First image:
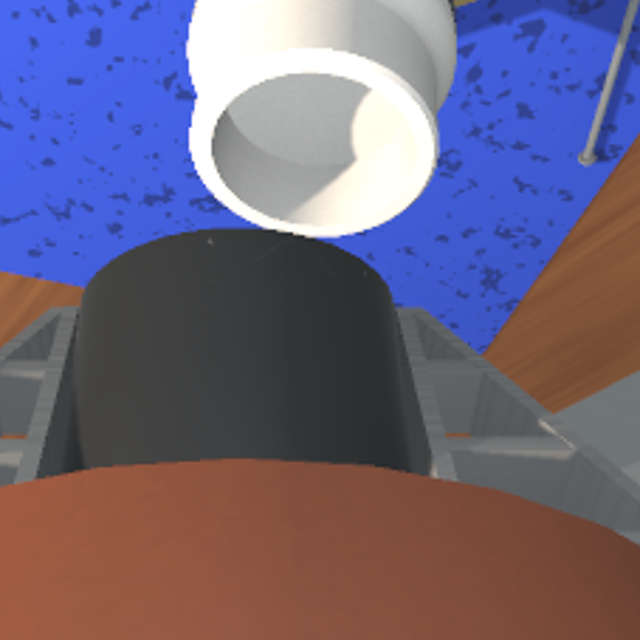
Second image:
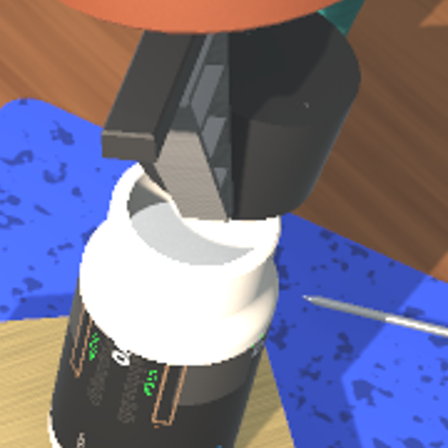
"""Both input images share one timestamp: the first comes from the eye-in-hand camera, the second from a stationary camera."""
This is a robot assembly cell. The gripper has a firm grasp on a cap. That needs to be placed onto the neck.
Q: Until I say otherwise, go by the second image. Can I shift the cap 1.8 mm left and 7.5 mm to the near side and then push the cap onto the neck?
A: Not yet. That move goes the wrong way. Tilt the cap's back end 7 degrees left and 6 degrees to the near side, pivoting on its leading end. Move the cap 1.8 mm left and 7.5 mm to the far side. Then guide it straight on.
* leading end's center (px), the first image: (237, 318)
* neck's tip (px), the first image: (312, 155)
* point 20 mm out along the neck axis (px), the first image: (303, 266)
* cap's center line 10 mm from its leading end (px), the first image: (237, 393)
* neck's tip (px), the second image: (196, 212)
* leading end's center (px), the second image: (222, 150)
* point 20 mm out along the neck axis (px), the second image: (213, 145)
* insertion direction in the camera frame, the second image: [-0.05, 0.59, 0.81]
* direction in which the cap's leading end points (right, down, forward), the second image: [-0.18, 0.63, 0.75]
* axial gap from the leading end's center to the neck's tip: 27.2 mm
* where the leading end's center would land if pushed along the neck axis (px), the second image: (198, 241)
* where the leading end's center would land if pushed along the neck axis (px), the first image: (259, 164)
